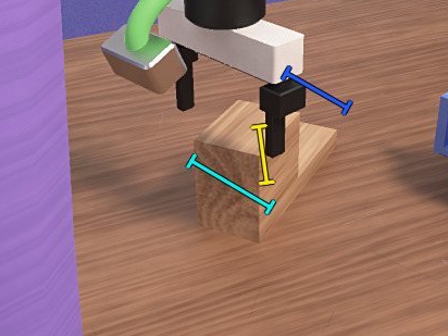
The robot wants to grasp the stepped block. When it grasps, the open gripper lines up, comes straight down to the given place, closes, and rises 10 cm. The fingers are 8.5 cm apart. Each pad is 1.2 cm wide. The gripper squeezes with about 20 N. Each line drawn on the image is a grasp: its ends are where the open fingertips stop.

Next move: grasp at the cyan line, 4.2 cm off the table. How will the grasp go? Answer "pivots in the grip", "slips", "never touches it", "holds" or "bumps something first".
slips
